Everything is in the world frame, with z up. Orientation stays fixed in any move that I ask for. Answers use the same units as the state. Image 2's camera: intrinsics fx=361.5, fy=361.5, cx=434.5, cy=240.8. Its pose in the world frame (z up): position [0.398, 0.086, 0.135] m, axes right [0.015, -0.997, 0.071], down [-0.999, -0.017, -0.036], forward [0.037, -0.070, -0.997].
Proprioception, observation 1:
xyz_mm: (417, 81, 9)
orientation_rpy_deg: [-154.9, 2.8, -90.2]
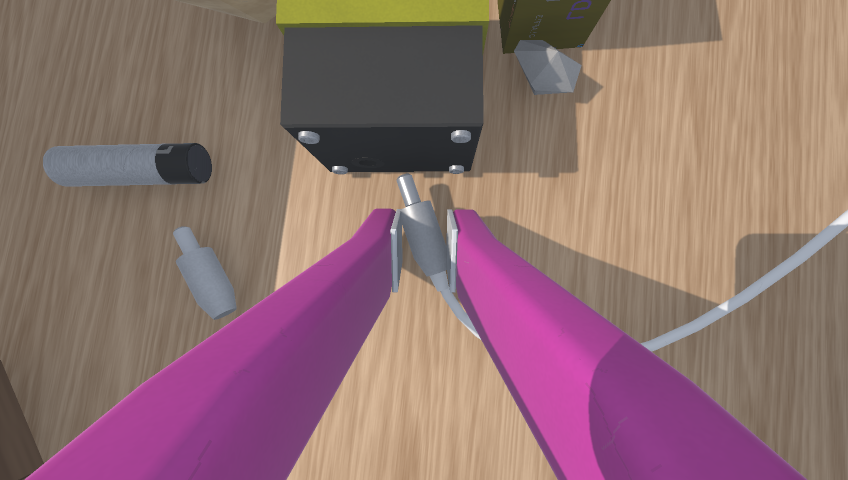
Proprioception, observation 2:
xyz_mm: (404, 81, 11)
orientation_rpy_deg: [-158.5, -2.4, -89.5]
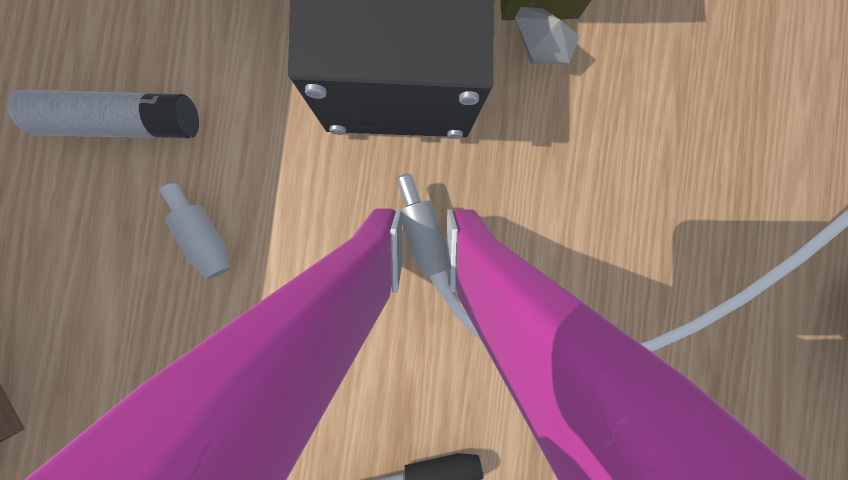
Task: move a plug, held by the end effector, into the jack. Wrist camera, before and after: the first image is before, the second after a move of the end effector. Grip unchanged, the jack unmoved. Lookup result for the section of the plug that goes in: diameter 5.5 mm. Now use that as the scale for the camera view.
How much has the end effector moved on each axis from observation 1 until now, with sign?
(-13, 0, 2)

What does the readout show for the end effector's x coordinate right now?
404 mm
